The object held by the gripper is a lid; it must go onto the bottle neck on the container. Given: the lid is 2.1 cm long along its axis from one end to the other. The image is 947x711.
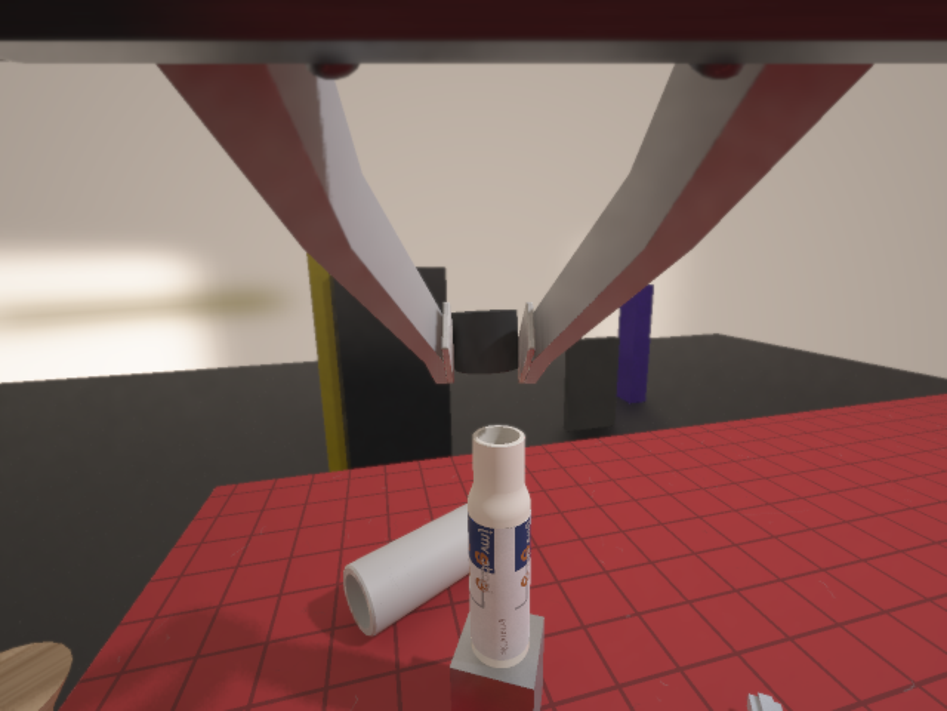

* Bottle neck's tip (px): (498, 435)
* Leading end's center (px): (486, 368)
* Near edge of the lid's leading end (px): (486, 374)
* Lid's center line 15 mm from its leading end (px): (484, 327)
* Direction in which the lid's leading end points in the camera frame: [0.05, 0.99, 0.14]
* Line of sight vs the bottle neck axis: 66°
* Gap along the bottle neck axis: 25 mm
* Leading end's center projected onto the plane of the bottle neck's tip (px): (487, 431)
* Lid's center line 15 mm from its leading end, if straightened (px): (486, 327)
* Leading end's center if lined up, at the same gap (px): (498, 370)
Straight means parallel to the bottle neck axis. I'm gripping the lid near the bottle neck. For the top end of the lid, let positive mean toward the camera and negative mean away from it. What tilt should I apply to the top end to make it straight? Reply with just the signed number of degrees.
5
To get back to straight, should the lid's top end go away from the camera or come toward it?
Toward
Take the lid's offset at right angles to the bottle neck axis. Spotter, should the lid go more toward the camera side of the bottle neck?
Yes
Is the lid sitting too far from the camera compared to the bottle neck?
Yes
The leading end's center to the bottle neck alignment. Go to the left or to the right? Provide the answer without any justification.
Right
